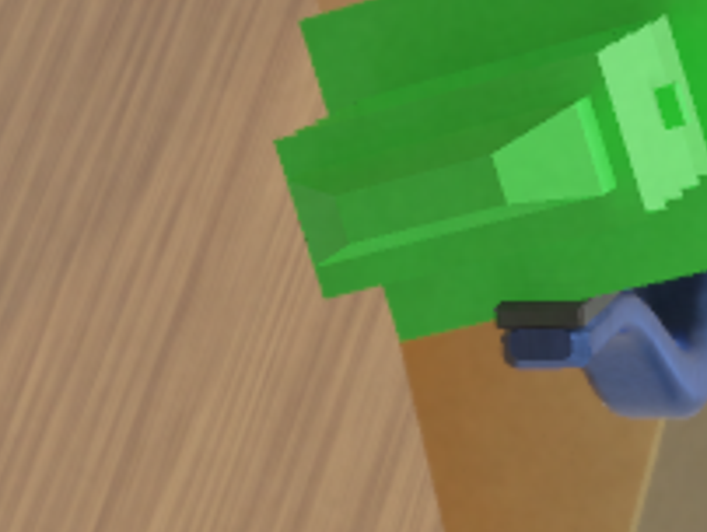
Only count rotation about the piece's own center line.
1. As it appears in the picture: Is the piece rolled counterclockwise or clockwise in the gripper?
Counterclockwise
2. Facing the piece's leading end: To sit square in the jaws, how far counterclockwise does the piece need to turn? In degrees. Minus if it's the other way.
-13
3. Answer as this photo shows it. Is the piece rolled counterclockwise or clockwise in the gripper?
Counterclockwise
